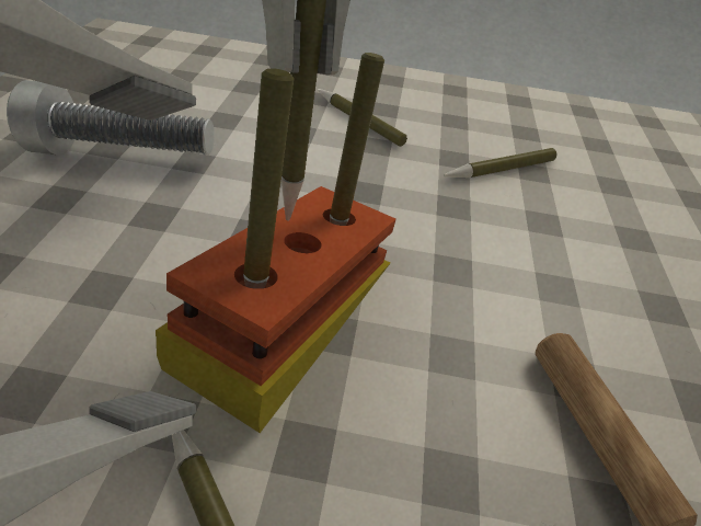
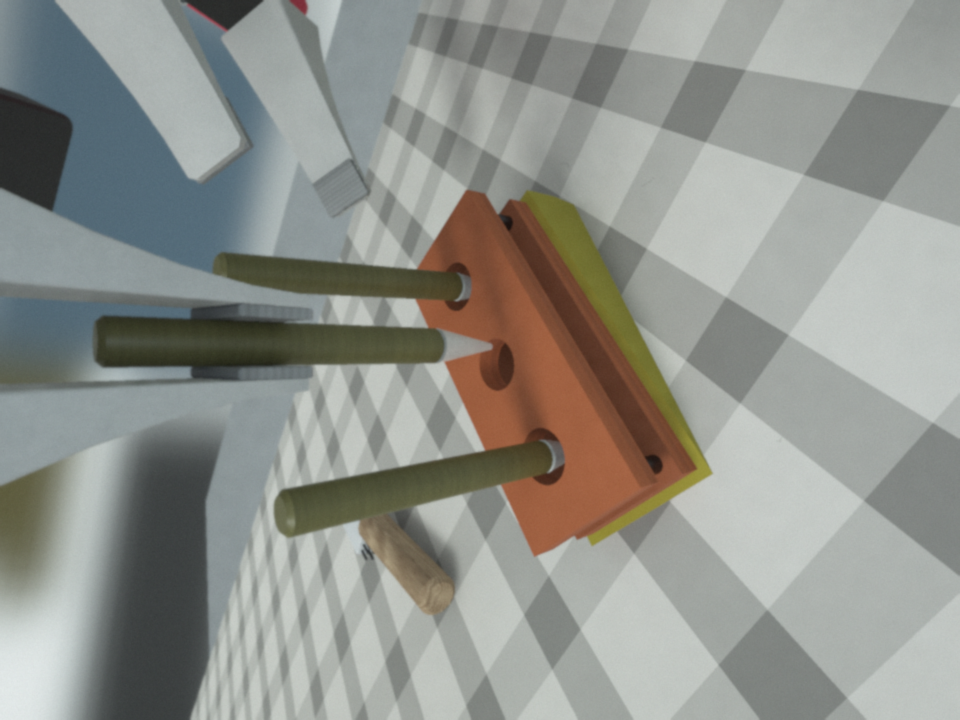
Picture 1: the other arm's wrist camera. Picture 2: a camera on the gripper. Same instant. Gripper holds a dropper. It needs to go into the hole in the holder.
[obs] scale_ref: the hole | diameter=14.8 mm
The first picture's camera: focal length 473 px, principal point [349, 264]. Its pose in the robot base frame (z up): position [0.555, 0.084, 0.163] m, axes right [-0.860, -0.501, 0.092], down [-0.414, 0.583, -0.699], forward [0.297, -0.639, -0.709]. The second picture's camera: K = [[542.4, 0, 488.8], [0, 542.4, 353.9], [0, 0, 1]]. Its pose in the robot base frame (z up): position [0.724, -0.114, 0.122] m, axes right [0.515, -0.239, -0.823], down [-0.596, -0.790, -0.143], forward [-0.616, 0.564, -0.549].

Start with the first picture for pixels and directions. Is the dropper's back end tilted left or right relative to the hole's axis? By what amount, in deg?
2 deg left
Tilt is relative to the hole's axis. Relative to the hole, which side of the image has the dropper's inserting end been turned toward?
Right
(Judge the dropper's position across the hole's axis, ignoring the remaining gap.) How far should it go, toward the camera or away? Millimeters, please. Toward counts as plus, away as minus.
+3.3 mm
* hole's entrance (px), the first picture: [302, 242]
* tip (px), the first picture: [287, 219]
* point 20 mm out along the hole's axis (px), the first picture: [310, 197]
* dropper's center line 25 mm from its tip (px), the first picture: [294, 159]
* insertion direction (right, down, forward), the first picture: [-0.20, 0.81, 0.56]
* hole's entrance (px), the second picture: [496, 364]
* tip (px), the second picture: [490, 346]
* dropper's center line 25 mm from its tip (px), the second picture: [410, 345]
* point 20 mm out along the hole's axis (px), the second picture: [438, 367]
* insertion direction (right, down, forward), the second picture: [0.75, -0.03, 0.66]
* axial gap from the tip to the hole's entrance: 7.2 mm
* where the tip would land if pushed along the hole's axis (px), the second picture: [510, 346]
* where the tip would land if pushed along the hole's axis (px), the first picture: [285, 235]
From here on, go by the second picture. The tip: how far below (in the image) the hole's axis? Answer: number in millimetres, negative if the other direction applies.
-5.0
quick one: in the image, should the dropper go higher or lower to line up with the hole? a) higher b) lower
b
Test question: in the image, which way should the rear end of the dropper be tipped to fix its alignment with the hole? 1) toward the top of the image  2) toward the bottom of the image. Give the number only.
2
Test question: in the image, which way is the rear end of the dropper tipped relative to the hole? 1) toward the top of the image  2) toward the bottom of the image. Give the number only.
1
